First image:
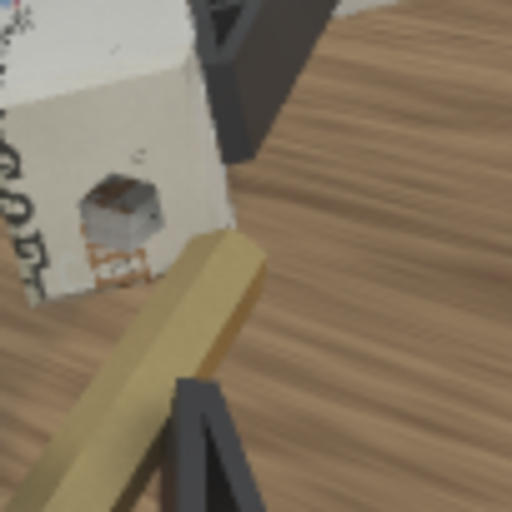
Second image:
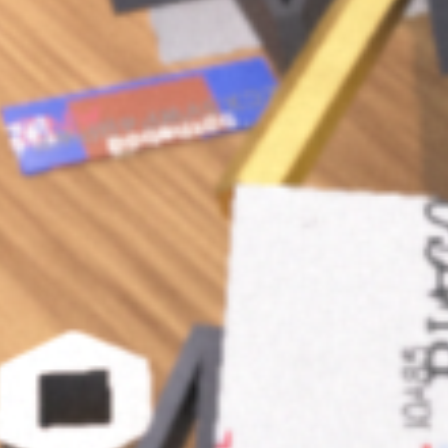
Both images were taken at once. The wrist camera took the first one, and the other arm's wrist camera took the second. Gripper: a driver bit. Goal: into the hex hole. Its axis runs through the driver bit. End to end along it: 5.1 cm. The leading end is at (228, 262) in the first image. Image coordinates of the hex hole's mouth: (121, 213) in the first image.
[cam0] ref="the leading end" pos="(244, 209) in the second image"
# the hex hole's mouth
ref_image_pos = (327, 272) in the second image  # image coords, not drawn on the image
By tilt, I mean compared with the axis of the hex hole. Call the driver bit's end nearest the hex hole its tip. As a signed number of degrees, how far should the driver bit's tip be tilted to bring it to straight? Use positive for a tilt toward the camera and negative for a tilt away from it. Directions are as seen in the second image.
-2°
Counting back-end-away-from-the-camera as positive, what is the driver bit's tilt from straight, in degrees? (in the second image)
2 degrees
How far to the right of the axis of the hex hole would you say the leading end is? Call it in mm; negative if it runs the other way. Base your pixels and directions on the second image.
-8.6
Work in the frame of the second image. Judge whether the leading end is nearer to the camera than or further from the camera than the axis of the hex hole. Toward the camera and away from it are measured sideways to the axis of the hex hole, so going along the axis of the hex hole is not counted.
further
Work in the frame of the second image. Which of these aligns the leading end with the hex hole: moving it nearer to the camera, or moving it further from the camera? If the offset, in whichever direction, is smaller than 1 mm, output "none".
nearer
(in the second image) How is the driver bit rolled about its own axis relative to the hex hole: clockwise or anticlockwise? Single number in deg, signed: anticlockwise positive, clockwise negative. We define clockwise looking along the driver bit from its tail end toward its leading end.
-17
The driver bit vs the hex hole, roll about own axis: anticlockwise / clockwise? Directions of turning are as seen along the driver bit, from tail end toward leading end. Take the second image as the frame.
clockwise
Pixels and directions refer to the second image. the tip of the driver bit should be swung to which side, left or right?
right
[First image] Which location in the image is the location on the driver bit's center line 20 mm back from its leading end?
(148, 386)
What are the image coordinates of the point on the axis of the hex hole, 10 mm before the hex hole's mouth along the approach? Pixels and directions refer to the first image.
(123, 258)
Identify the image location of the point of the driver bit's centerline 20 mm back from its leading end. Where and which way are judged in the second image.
(320, 86)
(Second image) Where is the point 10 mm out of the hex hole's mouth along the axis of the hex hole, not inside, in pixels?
(329, 193)
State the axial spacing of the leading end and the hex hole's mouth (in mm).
9.3
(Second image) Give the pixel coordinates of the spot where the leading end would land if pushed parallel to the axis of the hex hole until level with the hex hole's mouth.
(239, 283)
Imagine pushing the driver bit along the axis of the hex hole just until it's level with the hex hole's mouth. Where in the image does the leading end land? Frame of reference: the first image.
(221, 220)
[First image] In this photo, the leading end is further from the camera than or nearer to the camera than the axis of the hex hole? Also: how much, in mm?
1.7 mm further
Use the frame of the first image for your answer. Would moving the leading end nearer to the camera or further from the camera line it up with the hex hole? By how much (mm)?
1.7 mm nearer
